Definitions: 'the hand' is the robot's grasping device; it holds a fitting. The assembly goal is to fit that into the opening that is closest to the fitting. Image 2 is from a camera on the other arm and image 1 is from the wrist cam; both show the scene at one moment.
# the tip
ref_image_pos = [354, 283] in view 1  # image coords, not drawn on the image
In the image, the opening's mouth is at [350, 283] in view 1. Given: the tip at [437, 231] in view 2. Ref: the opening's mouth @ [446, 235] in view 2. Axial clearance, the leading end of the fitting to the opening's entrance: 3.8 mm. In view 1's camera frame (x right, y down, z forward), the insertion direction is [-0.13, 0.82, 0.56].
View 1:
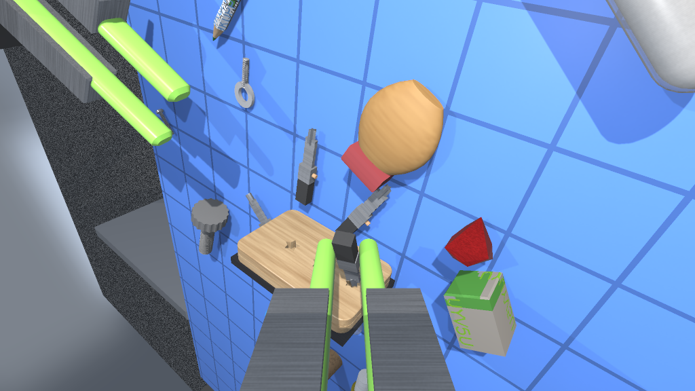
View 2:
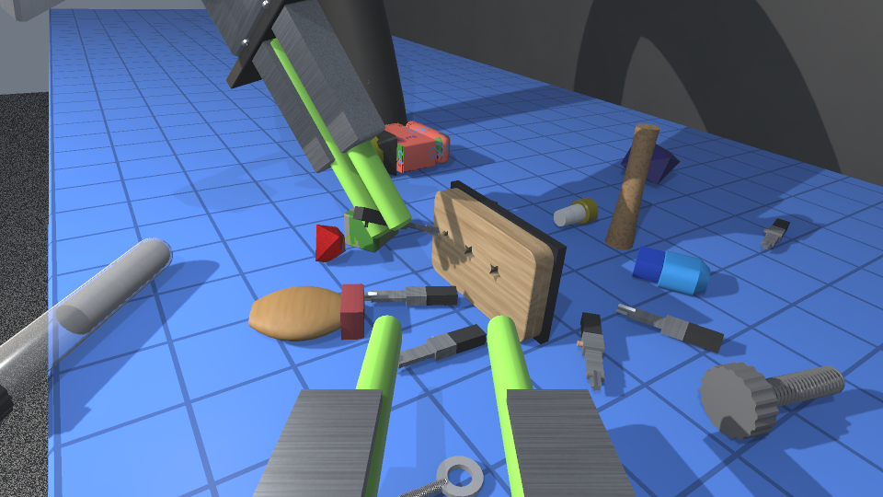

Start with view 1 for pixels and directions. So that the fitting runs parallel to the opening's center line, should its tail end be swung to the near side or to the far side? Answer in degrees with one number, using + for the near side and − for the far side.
-22
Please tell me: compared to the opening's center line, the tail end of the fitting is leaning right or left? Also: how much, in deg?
10° left
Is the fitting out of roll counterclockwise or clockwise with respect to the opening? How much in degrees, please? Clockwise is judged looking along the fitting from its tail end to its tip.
Can't tell exactly from this view: somewhere between 15° counterclockwise and 44° counterclockwise. I'd look again from closer, or from another side.
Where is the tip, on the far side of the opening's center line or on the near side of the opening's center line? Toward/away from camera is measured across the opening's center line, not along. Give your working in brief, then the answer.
View 1: tip at [354, 283], opening at [350, 283]
View 2: tip at [437, 231], opening at [446, 235]
Let g be the gap along the axis, d the offset away from view 1's camera, and s the offset to the right in view 1
s ≈ 2.4 mm
In view 1 it looks 0.4 mm out along the axis: 0.67 g + 0.74 d - 0.01 s = 0.4
In view 2 it looks -3.1 mm across the axis (down is positive): 0.99 d - 0.11 s = -3.1
Solving: g = 3.8 mm, d = -2.9 mm
Answer: near side
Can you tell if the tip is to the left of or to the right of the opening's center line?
right
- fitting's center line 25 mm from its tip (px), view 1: [349, 264]
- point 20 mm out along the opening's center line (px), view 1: [355, 257]
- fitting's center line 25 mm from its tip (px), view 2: [400, 223]
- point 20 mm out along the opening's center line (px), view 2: [414, 243]
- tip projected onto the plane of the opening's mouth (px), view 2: [443, 230]
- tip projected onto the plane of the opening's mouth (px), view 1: [353, 288]
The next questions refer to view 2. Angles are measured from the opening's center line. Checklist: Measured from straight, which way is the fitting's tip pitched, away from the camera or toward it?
The tip is pitched 13° away from the camera.
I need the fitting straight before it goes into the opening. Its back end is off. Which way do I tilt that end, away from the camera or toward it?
Away from the camera.
